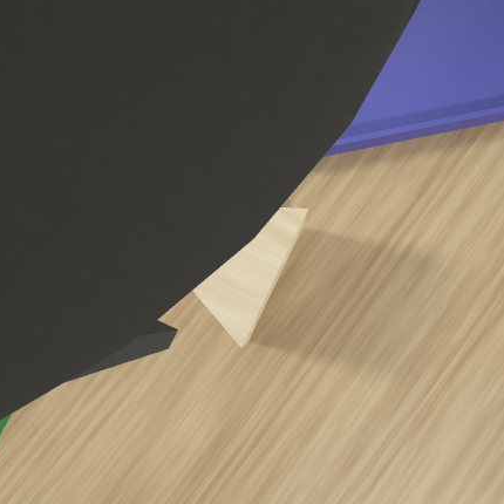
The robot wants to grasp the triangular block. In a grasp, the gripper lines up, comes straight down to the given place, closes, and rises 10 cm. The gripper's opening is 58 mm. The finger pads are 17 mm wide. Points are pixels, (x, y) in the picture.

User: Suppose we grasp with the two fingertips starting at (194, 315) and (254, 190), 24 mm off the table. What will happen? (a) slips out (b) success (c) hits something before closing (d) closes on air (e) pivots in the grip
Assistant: b
